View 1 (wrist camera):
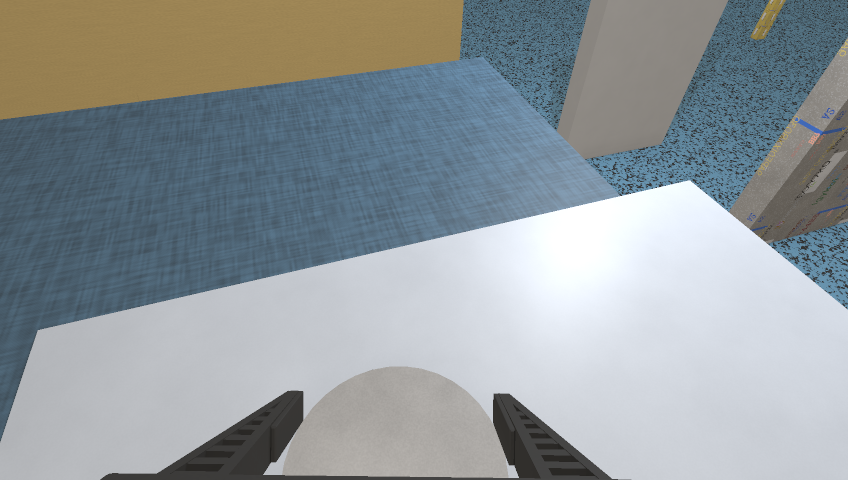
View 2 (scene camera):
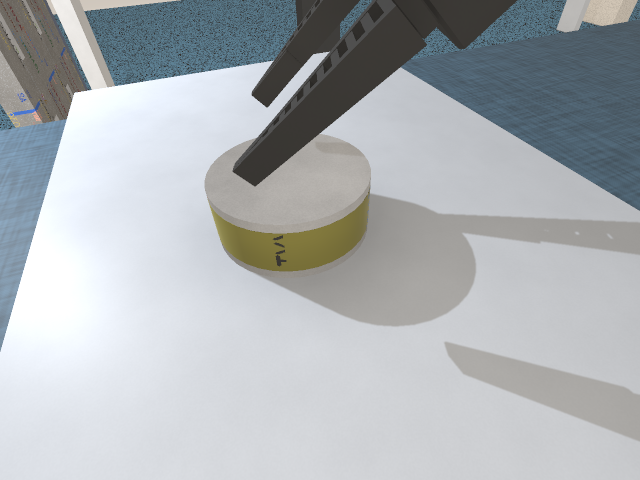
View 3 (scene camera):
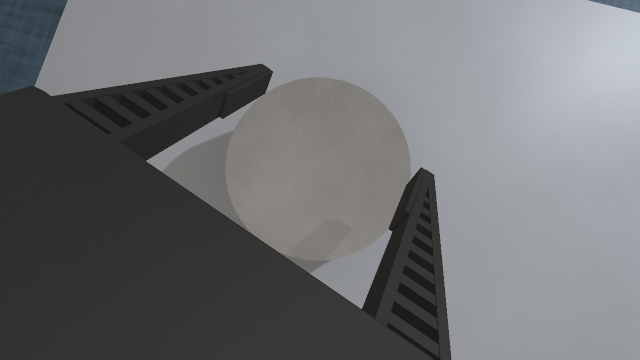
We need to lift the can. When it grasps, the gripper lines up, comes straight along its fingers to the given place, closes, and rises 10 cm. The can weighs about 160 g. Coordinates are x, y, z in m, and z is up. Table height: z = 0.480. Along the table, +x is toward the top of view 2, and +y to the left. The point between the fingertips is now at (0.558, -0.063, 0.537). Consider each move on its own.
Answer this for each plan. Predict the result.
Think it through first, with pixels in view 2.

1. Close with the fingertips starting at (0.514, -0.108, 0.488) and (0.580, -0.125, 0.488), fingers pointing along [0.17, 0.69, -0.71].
Open fingertips: (351, 267) and (373, 185)
Their height above the table: 0.008 m
Way in: clear.
The fingers overlap it by 0.008 m from their tips.
They meet a corner or a slope.
That's too steep for friction to hold.
Answer: It slips out as the fingers close.

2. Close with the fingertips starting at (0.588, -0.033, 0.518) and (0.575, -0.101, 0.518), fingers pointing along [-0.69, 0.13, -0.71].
Open fingertips: (214, 140) and (333, 147)
Their height above the table: 0.038 m
Way in: a finger hits the can at (337, 149).
Answer: A finger hits the can on the way in.
